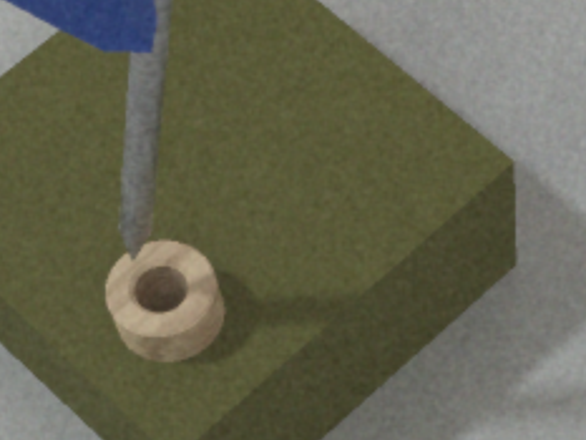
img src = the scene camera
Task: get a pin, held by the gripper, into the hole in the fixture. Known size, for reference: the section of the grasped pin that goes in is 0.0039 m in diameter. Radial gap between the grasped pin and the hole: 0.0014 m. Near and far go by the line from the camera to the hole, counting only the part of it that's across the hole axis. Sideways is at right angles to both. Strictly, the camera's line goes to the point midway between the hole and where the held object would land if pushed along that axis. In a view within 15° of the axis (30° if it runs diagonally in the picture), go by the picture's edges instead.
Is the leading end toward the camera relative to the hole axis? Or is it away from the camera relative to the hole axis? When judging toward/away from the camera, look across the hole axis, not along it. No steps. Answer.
away
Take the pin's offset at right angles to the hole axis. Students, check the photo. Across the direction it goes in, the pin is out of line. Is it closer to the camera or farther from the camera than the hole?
Farther
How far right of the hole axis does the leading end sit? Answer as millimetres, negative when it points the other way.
-2
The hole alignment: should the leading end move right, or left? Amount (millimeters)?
right, 2 mm
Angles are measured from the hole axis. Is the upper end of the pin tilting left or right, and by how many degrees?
Right, 16 degrees
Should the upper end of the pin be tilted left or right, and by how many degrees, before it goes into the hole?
Left, 16 degrees
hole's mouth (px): (160, 286)
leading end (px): (132, 258)
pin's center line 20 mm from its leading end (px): (141, 148)
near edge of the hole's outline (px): (168, 308)
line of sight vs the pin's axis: 38 deg
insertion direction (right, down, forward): [0.01, 0.34, 0.94]
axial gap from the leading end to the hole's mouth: 6 mm
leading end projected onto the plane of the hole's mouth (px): (143, 285)
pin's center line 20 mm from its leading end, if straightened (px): (95, 161)
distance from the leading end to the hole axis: 2 mm
